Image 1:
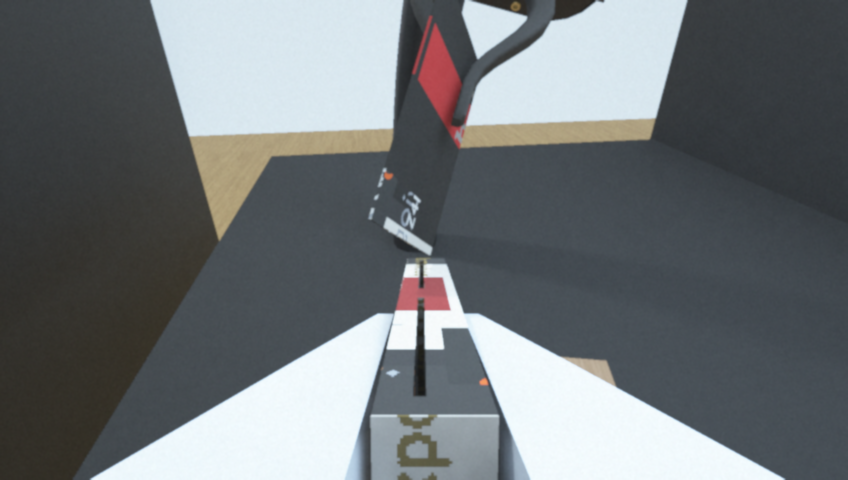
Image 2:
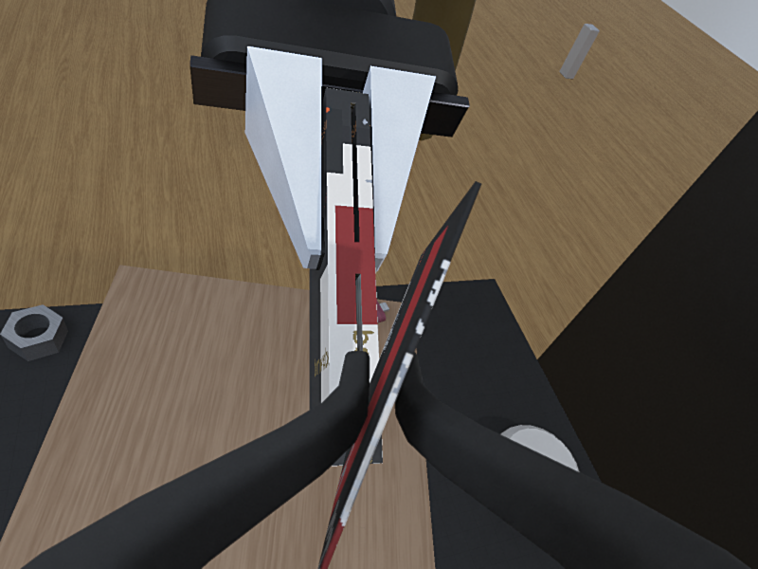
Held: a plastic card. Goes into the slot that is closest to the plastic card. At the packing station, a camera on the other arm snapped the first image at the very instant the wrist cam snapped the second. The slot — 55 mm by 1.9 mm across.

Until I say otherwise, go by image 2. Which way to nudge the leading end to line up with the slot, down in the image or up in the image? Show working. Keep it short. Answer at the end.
Leading end at [388, 339], slot at [360, 356]
Gap along the axis ≈ 11.7 mm
Pushed straight in, it lands at [378, 346]
Its miss has a component of 11.3 px up in the image
Scale that way ≈ 3.12 px/mm
Offset = 11.3 / 3.12 = 3.6 mm
=> Down

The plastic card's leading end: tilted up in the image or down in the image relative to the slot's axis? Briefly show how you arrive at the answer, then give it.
Leading end at [388, 339]
50 mm back along its center line: [392, 354]
If it were straight, that would be at [456, 293]
The difference has a component of 61.1 px down in the image
At about 4.85 px/mm, that's 61.1 / 4.85 = 12.6 mm
Its back end leans asin(12.6 / 50) = 15° that way, so its leading end points up in the image
=> Up

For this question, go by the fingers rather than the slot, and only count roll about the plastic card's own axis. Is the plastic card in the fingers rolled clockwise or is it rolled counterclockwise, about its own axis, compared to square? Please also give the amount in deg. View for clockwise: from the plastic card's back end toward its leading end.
22° clockwise

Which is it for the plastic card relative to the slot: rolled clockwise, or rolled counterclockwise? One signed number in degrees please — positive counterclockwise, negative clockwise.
-22

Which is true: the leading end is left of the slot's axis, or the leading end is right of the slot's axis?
Right

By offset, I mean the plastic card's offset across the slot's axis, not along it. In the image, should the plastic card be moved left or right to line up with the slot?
Left
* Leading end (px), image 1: [404, 240]
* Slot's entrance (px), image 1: [421, 271]
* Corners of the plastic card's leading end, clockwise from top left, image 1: [370, 220], [373, 221], [428, 255], [426, 254]
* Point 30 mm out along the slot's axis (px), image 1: [421, 188]
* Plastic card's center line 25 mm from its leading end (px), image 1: [423, 174]
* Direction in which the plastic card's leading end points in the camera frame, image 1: [-0.27, 0.95, -0.14]
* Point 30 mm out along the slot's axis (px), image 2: [386, 338]
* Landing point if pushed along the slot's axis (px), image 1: [404, 273]

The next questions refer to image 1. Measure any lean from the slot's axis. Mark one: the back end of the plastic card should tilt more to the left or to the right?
left

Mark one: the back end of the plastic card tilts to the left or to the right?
right
